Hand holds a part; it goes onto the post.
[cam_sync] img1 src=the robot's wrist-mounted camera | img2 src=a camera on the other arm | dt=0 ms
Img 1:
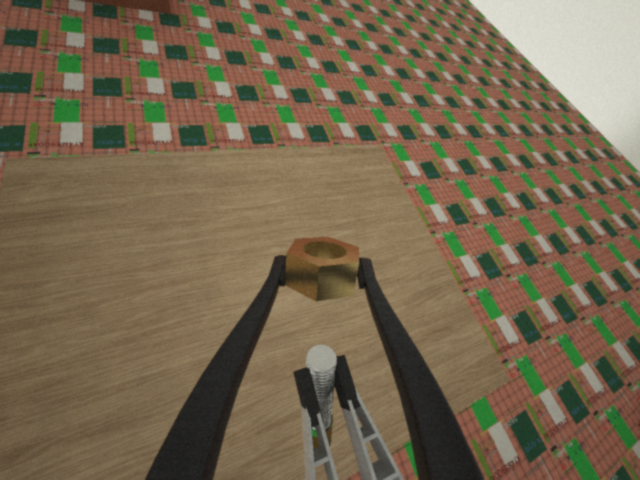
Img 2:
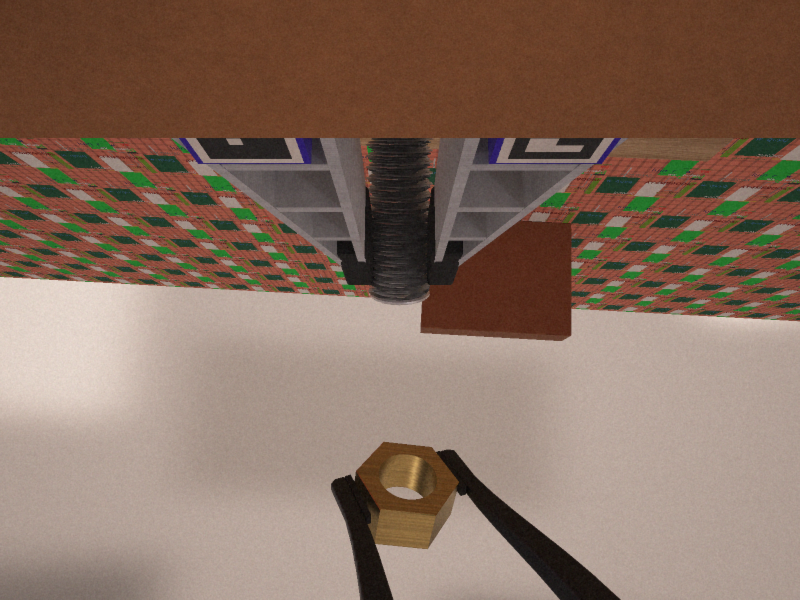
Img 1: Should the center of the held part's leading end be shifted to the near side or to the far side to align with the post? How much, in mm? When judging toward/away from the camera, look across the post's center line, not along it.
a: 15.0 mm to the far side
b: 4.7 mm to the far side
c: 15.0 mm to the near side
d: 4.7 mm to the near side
b

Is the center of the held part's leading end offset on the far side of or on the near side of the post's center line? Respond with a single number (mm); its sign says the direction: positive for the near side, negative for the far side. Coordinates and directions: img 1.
+4.7

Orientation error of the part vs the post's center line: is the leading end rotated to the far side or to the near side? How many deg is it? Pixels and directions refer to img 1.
11° to the near side

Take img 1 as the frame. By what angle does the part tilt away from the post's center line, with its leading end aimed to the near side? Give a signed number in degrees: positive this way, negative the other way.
+11

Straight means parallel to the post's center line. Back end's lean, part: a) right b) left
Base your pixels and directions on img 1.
a

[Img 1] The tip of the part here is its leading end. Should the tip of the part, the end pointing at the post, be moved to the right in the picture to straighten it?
Yes

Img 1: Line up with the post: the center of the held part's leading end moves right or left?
Right

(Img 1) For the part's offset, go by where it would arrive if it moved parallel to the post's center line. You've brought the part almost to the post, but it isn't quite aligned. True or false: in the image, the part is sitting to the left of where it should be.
True
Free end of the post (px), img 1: (321, 356)
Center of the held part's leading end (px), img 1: (321, 281)
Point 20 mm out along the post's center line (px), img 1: (322, 336)
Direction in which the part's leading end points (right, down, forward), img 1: [-0.09, 0.93, 0.35]
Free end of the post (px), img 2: (399, 295)
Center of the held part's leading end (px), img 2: (408, 475)
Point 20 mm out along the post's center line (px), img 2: (399, 351)
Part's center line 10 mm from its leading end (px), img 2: (404, 495)
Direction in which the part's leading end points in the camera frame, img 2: [0.14, -0.87, -0.48]
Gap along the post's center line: 66.7 mm
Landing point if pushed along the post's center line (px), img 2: (409, 299)
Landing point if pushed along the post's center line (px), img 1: (319, 363)

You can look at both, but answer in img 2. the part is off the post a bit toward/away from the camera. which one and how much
toward, 3.8 mm

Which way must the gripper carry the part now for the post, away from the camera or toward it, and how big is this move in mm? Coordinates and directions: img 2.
Away from the camera, 3.8 mm.
